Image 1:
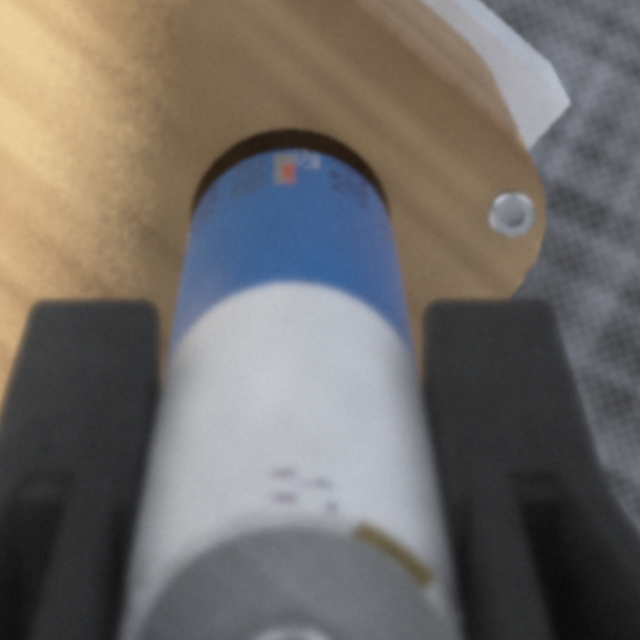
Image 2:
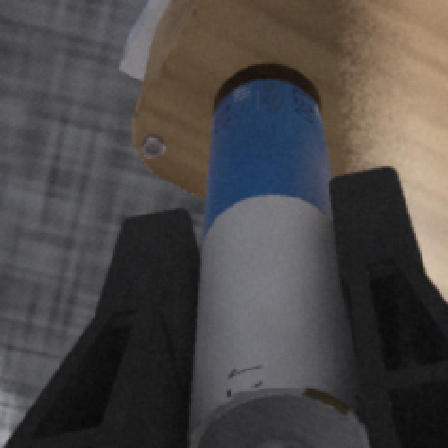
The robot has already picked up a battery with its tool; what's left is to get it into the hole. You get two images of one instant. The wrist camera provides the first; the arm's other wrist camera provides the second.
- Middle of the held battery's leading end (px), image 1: (291, 249)
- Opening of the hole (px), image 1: (289, 227)
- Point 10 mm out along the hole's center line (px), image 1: (289, 266)
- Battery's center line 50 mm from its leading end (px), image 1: (291, 532)
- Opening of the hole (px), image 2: (267, 113)
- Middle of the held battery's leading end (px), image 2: (267, 129)
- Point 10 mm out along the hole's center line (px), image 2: (268, 144)
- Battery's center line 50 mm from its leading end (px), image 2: (275, 351)
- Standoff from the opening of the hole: 5.5 mm
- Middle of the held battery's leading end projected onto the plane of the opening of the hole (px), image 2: (266, 113)
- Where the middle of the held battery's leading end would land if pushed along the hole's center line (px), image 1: (291, 229)

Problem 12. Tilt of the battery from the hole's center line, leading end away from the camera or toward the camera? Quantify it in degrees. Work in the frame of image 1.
0°
